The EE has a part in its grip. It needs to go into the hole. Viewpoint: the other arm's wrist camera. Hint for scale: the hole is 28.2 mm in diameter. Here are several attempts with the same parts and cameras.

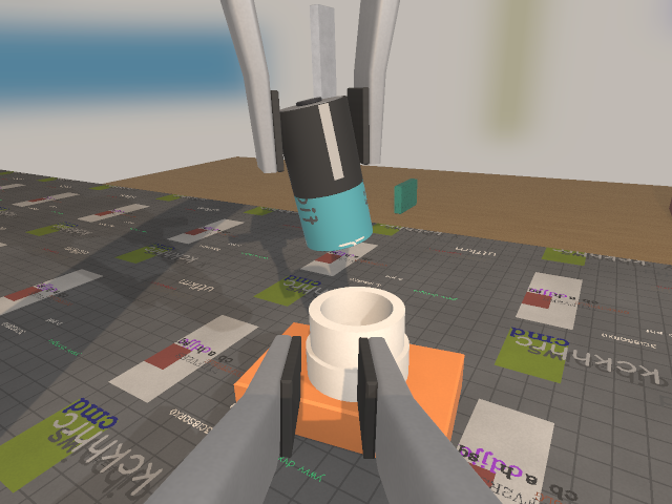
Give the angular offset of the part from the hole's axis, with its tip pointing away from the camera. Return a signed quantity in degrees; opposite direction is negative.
+2

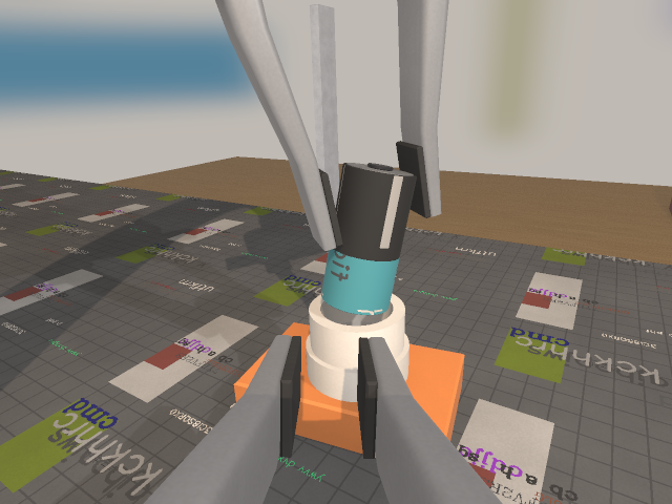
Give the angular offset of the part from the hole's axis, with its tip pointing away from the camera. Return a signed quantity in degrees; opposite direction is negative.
-5

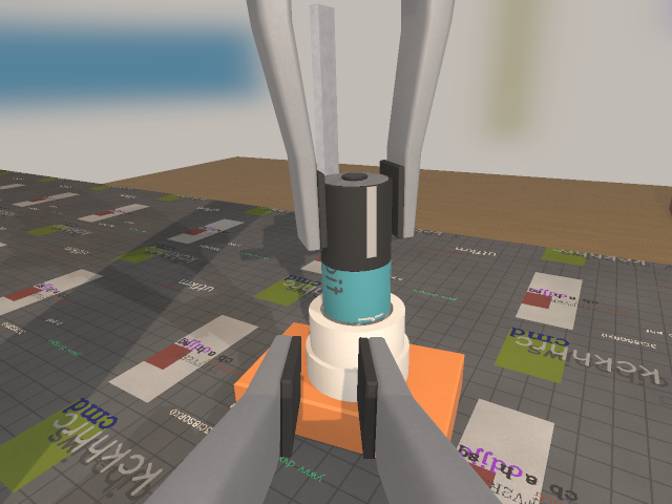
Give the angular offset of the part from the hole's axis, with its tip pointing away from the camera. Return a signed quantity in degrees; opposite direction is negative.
0

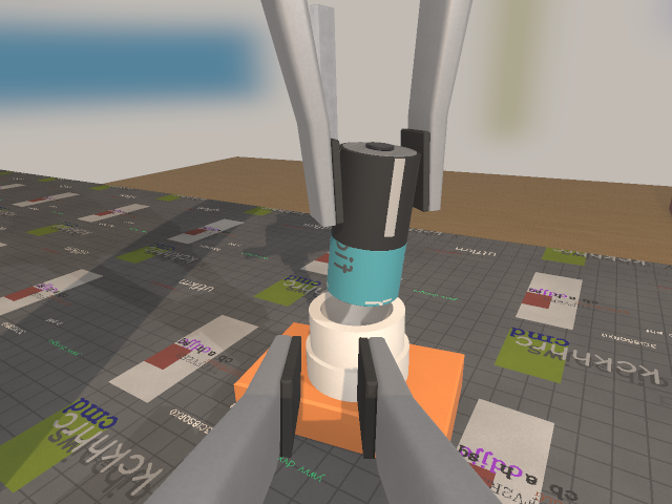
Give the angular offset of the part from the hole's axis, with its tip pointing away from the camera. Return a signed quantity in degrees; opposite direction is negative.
+2

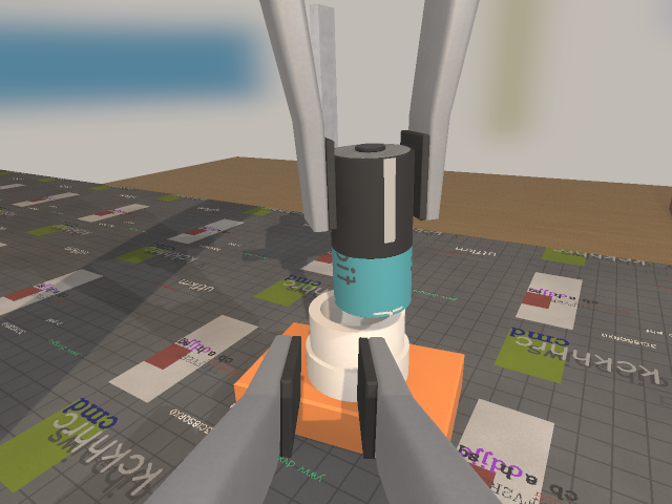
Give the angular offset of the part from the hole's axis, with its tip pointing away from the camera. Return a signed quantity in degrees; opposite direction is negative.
+2
